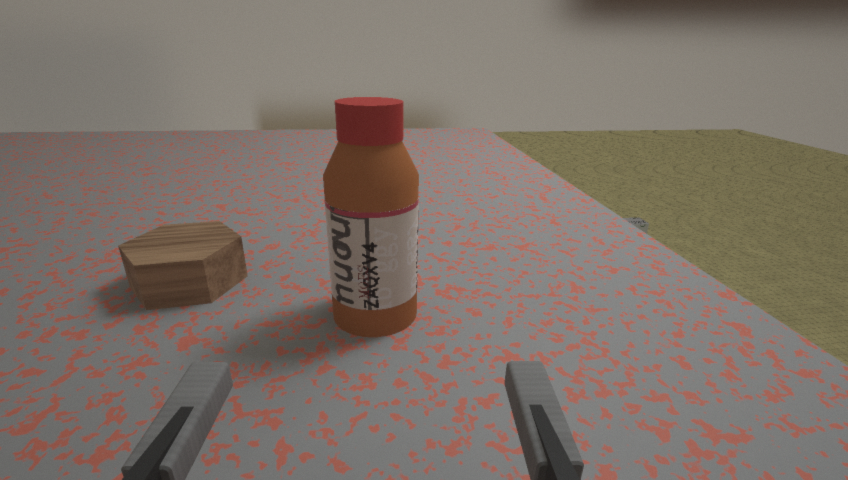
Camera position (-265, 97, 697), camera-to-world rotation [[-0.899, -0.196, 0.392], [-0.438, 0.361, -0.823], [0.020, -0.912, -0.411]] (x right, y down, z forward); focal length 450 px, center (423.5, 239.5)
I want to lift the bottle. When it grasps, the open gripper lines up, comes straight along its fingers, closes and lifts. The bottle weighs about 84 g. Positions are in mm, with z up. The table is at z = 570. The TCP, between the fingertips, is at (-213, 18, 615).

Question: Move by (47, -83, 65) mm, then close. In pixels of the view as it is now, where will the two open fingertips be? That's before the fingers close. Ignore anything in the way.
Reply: (285, 78) and (467, 82)

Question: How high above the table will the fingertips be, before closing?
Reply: 111 mm

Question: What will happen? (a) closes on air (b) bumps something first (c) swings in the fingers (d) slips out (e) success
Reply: a

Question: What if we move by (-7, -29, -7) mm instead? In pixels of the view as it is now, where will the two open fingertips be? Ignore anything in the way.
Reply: (325, 341) and (551, 341)

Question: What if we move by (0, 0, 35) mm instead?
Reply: (206, 254) and (518, 256)

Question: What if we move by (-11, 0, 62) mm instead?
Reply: (223, 142) and (585, 147)

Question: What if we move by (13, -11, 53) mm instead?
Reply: (192, 159) and (486, 163)
